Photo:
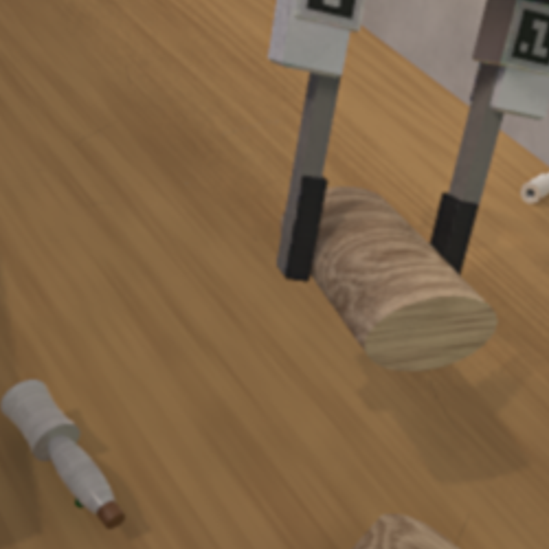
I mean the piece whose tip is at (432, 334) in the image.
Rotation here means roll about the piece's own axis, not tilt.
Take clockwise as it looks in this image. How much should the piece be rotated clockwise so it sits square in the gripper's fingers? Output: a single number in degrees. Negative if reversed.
8

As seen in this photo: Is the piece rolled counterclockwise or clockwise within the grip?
Counterclockwise
